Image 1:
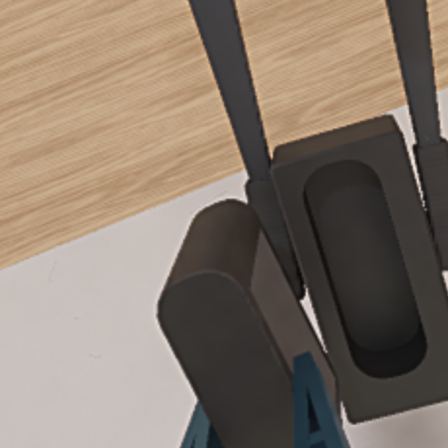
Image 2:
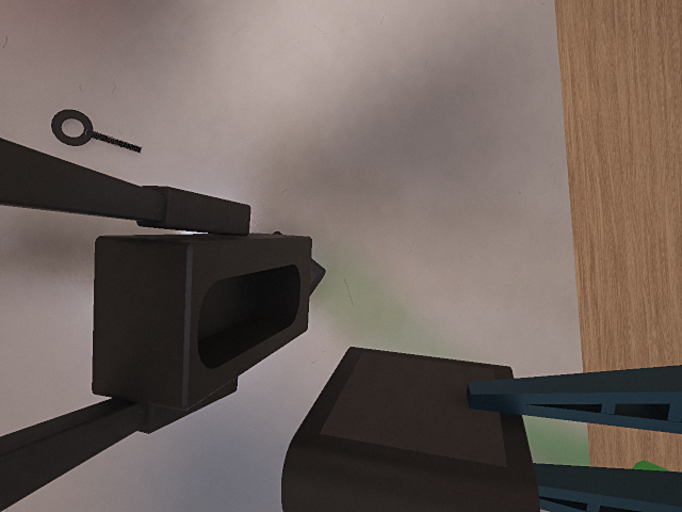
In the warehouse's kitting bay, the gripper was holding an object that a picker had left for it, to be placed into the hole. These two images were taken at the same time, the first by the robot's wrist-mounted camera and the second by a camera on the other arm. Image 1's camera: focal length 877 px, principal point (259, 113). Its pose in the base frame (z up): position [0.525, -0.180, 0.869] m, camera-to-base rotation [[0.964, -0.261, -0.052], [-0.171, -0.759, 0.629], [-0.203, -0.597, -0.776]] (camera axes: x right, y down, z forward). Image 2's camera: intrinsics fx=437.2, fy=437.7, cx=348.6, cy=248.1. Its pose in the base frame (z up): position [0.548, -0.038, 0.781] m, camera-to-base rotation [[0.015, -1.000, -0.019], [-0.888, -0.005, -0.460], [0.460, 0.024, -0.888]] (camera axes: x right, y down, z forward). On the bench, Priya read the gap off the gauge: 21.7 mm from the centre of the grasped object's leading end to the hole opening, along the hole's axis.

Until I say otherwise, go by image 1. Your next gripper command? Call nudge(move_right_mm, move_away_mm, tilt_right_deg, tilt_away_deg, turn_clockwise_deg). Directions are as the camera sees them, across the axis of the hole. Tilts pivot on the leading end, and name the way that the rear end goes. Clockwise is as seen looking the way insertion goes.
nudge(25.1, -0.8, 0, 0, 8)

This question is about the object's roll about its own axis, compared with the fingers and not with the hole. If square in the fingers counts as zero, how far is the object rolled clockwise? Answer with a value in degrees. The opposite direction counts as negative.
0
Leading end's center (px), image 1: (265, 310)
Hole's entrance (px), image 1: (365, 271)
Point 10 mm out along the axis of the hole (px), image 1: (368, 286)
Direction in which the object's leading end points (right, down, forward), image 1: [0.05, -0.18, 0.98]
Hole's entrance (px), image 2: (261, 307)
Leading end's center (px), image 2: (325, 413)
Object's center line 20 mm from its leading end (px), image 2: (403, 426)
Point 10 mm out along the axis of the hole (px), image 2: (295, 310)
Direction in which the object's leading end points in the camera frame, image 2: [-0.97, -0.07, 0.24]
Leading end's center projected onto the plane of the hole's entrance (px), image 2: (248, 401)
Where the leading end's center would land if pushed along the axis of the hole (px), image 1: (269, 276)
